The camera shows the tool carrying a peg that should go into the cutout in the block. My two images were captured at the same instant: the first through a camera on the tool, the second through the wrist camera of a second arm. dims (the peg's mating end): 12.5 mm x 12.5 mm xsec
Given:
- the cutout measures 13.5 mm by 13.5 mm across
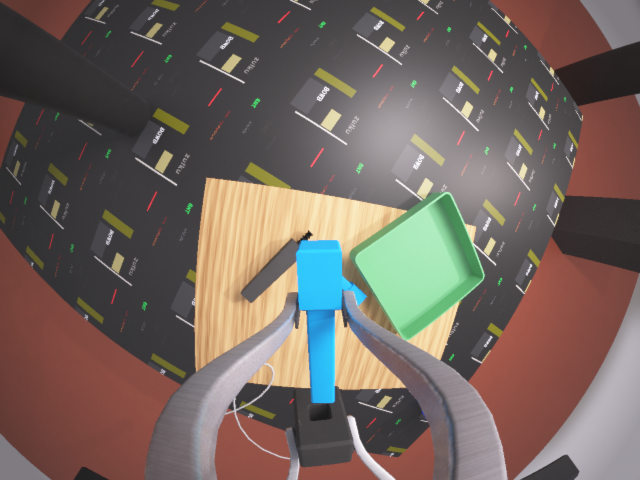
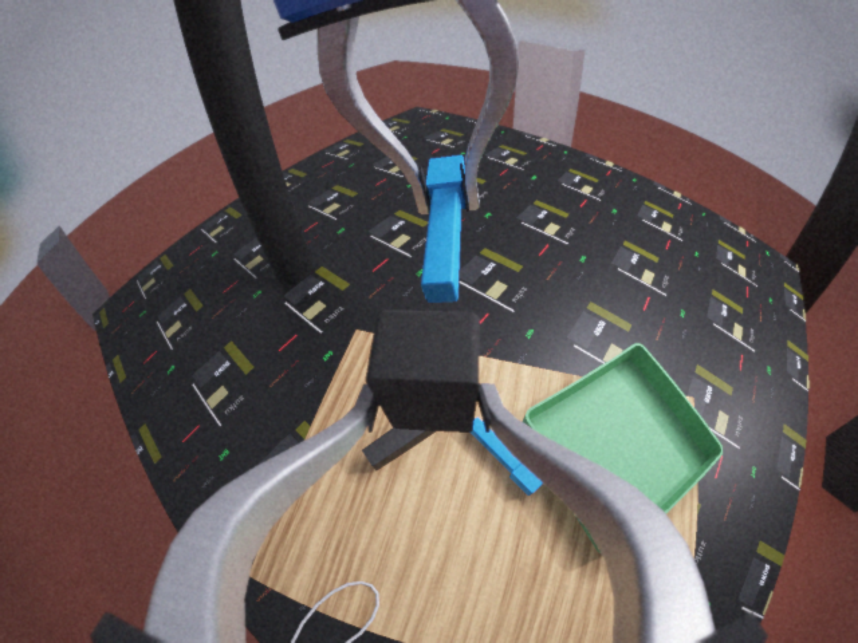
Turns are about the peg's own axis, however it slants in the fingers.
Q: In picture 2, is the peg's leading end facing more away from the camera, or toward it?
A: Toward

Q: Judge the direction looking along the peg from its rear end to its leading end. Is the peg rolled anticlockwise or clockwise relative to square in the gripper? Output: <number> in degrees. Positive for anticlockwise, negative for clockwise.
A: -1

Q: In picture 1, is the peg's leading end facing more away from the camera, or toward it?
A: Away
